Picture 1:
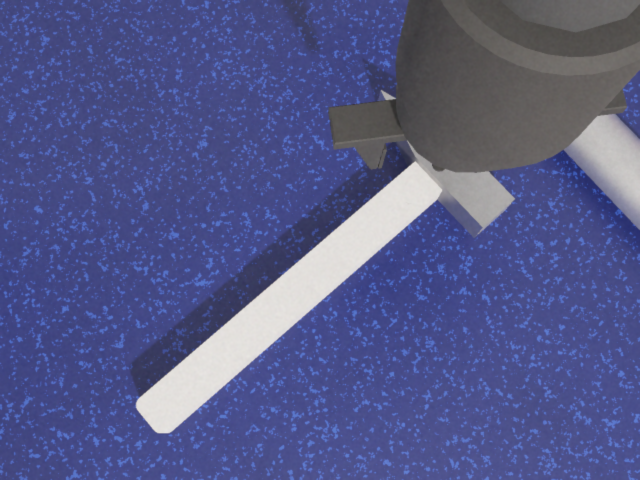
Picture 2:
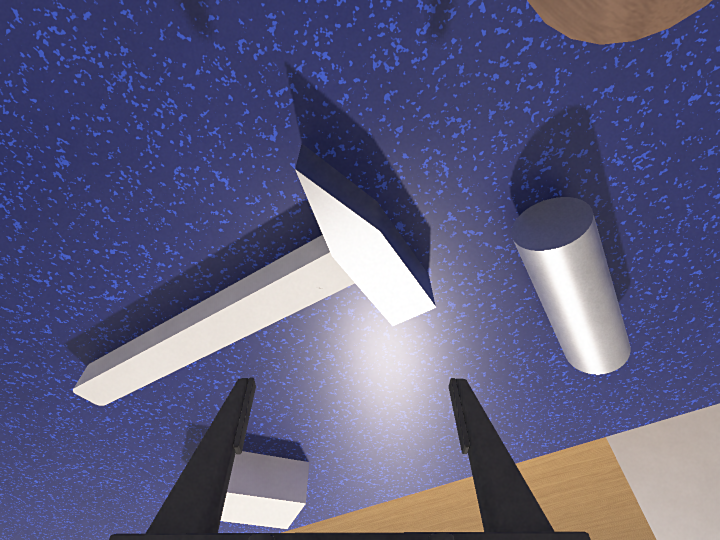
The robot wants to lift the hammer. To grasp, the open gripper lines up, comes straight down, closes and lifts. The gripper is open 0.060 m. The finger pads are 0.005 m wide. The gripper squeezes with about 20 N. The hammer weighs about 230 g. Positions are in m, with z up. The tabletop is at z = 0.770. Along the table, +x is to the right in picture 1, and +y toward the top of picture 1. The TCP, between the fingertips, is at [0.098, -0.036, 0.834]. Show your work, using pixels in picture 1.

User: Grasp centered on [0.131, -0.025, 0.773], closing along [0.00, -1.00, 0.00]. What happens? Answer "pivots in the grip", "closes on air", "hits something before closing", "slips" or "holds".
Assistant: Open fingertips: [495, 114] and [501, 234]
Their height above the table: 0.003 m
Way in: clear.
The fingers overlap it by 0.017 m from their tips.
They meet a corner or a slope.
That's too steep for friction to hold.
Answer: slips
